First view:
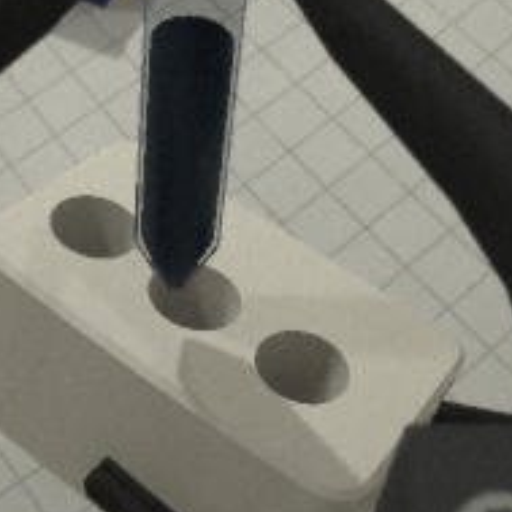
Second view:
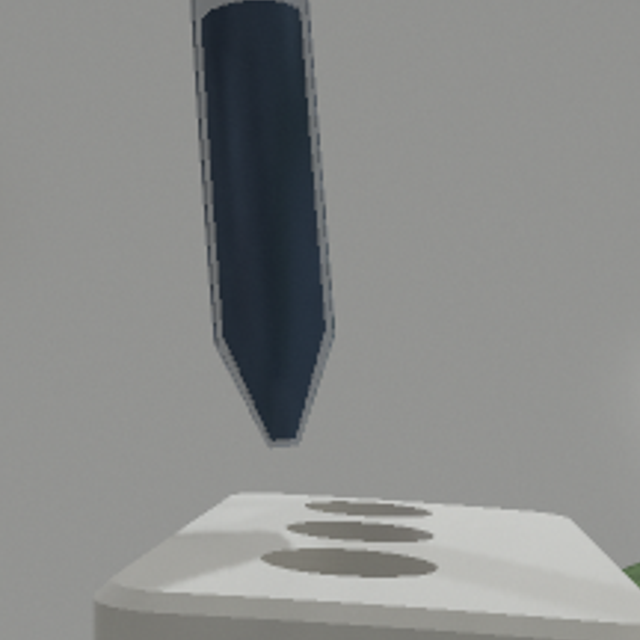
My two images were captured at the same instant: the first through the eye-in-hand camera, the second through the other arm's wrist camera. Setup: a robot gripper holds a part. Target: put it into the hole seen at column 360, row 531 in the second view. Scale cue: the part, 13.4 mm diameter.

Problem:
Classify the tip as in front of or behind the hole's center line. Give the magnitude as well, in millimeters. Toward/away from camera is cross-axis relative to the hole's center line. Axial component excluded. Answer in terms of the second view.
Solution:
1.2 mm behind
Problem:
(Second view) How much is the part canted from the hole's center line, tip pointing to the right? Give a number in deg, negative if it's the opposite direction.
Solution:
8
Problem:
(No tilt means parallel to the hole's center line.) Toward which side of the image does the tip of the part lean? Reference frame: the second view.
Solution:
Right
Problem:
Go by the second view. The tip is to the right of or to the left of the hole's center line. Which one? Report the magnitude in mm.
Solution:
9.0 mm left
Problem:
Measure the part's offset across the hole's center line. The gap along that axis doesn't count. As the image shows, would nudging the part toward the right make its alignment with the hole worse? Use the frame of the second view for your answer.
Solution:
No
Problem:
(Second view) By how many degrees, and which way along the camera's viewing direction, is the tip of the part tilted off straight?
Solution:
6° toward the camera
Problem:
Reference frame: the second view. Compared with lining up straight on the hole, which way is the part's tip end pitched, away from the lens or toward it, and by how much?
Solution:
Toward the lens, 6°
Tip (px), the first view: [173, 285]
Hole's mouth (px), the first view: [194, 295]
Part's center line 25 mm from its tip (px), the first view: [181, 176]
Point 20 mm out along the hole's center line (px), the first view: [223, 213]
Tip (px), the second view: [283, 446]
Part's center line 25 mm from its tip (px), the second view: [266, 226]
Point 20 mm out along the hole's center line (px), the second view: [372, 350]
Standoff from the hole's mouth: 8.8 mm
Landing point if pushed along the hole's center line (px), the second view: [279, 525]
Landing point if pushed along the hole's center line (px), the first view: [161, 320]
